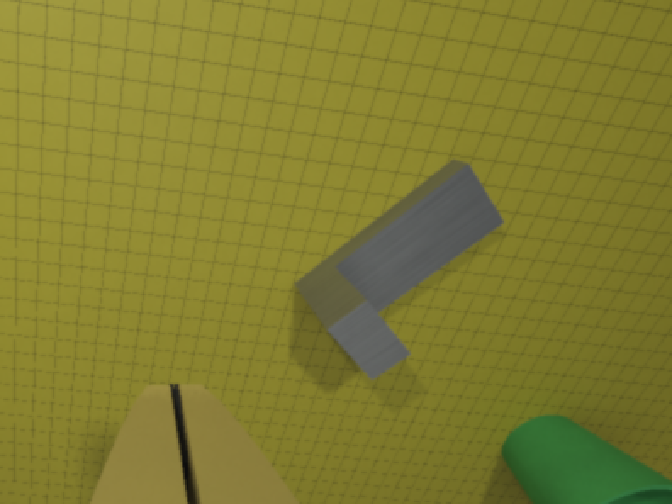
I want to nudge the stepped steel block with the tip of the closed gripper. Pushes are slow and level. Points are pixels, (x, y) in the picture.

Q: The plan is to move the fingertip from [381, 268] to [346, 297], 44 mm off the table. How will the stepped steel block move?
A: It slides, and turns counterclockwise by about 15° (seen from above).
